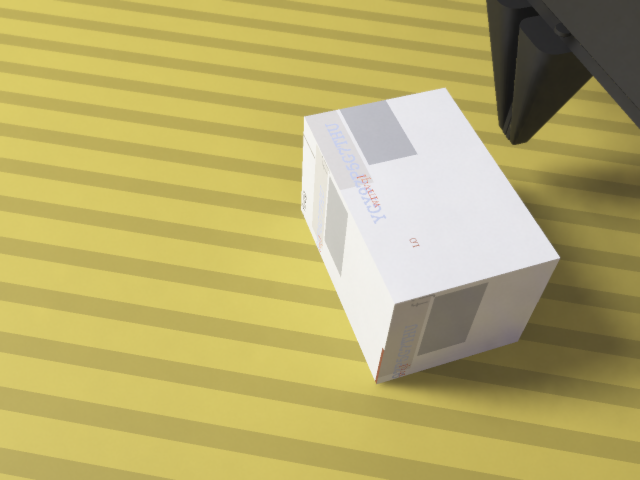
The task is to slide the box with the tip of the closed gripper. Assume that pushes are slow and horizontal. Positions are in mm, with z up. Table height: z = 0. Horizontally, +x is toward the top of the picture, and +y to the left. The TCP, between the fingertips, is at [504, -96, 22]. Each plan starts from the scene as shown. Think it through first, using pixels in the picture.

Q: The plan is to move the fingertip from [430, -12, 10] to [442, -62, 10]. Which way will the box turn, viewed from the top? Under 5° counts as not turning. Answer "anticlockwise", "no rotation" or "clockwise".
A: Center of mass: [412, 230]
Path: [272, 322] to [430, 294]
Looking along the push, its line passes 17 mm right of the center of mass.
Pushing on the right turns it counterclockwise.
Answer: anticlockwise

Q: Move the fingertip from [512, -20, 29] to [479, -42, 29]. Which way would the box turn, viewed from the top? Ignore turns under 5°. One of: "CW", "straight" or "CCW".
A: Center of mass: [412, 230]
Path: [302, 99] to [367, 168]
The line of the push goes through the center of mass.
That leaves almost no lever to turn it.
Answer: straight

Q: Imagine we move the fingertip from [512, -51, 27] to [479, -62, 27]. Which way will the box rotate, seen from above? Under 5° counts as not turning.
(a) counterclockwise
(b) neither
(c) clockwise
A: Center of mass: [412, 230]
Path: [388, 105] to [425, 173]
Looking along the push, its line passes 12 mm left of the center of mass.
Pushing on the left turns it clockwise.
Answer: c

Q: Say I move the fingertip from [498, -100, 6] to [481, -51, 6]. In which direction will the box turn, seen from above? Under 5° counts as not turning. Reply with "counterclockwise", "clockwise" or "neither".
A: Center of mass: [412, 230]
Path: [514, 178] to [386, 209]
Looking along the push, its line passes 23 mm right of the center of mass.
Pushing on the right turns it counterclockwise.
Answer: counterclockwise

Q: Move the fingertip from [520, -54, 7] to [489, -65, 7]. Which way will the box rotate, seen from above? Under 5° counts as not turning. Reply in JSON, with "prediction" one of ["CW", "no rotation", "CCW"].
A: Center of mass: [412, 230]
Path: [389, 130] to [423, 189]
Looking along the push, its line passes 19 mm left of the center of mass.
Pushing on the left turns it clockwise.
Answer: {"prediction": "CW"}

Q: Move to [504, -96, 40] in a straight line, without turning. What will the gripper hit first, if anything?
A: Path of the gripper's tip: [512, 134] to [525, 97]
Height above the table: 22 mm to 40 mm
Nothing is in the way.
Answer: Nothing

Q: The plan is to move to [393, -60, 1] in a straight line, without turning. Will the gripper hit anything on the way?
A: Path of the gripper's tip: [512, 134] to [431, 449]
Height above the table: 22 mm to 1 mm
After 31 mm, a finger hits the box at [479, 138].
Answer: Yes.

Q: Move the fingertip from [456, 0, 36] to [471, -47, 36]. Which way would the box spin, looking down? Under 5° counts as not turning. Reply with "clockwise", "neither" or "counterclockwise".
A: Center of mass: [412, 230]
Path: [235, 203] to [388, 171]
Looking along the push, its line passes 15 mm left of the center of mass.
Pushing on the left turns it clockwise.
Answer: clockwise
